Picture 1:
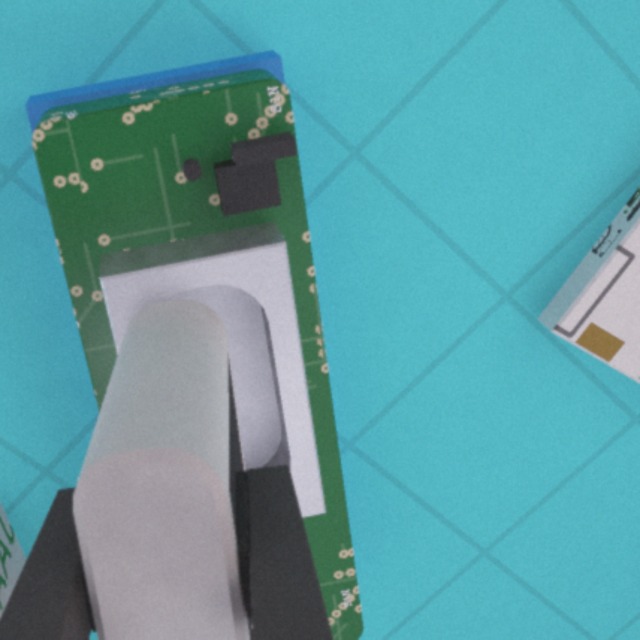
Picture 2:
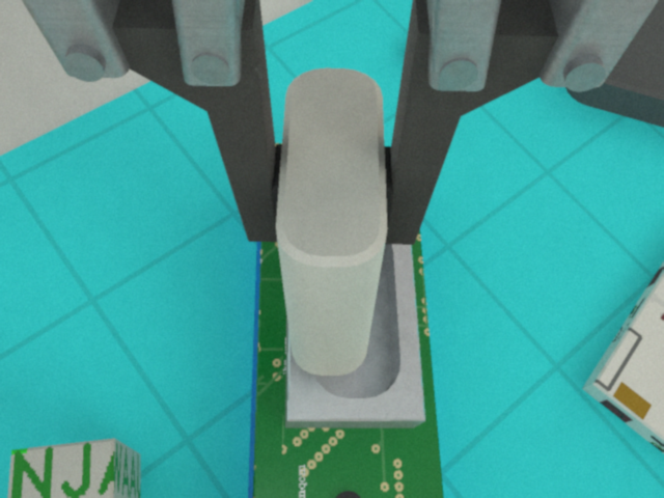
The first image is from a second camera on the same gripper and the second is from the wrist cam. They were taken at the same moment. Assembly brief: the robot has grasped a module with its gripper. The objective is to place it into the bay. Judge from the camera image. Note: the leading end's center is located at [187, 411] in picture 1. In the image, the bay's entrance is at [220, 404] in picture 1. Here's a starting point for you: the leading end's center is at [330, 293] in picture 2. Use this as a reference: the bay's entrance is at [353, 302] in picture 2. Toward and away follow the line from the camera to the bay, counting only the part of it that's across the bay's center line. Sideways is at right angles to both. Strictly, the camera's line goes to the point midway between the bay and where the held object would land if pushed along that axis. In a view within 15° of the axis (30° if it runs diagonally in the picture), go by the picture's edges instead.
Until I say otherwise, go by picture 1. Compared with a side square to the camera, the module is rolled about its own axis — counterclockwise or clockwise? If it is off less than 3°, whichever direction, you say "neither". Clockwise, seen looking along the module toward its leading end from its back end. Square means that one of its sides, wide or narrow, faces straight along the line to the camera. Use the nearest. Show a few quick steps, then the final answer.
Across its leading end, its midline runs from [144, 416] to [230, 406]
Square to the camera, that would run from [144, 407] to [230, 415]
So it's rolled about 13° counterclockwise
Answer: counterclockwise
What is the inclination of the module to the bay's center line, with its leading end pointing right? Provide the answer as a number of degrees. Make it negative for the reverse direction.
+6
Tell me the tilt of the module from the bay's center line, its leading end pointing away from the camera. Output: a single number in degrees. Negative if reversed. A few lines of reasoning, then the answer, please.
If it were straight, the module would be seen about 31° from end-on
It's seen about 26° from end-on
Its back end leans 31 - 26 = 5° towards the camera, so its leading end points away from the camera
Answer: +5
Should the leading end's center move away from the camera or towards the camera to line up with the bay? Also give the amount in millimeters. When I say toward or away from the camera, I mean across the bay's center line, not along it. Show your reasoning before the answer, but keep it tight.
Picture 1: leading end at [187, 411], bay at [220, 404]
Picture 2: leading end at [330, 293], bay at [353, 302]
Let g be the gap along the axis, d the offset away from picture 1's camera, and s the offset to the right in picture 1
s ≈ -5.7 mm
In picture 1 it looks -0.1 mm out along the axis: 0.52 g + 0.85 d + 0.03 s = -0.1
In picture 2 it looks -0.1 mm out along the axis: 0.36 g - 0.86 d + 0.37 s = -0.1
Solving: g = 2.3 mm, d = -1.4 mm
Answer: 1.4 mm away
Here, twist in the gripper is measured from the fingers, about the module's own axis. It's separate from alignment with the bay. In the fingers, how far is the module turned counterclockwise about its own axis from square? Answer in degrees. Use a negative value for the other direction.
0
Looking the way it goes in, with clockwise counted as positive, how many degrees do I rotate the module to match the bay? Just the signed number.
-2
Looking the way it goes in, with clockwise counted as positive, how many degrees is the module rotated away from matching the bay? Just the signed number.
+2
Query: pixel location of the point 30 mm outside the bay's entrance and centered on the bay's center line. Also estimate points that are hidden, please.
[244, 517]
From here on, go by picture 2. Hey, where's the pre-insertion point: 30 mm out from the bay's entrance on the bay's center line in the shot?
[376, 250]
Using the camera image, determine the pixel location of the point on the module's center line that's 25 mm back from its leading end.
[331, 236]
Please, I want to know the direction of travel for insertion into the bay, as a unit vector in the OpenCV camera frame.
[-0.11, 0.41, 0.90]
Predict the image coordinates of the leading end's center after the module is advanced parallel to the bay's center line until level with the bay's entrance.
[329, 296]
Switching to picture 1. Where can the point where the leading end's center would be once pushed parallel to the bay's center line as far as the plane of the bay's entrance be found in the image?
[186, 403]
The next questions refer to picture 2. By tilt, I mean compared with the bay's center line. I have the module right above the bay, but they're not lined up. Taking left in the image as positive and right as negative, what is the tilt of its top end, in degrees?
8°
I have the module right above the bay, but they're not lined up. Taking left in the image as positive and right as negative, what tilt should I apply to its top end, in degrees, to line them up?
-8°
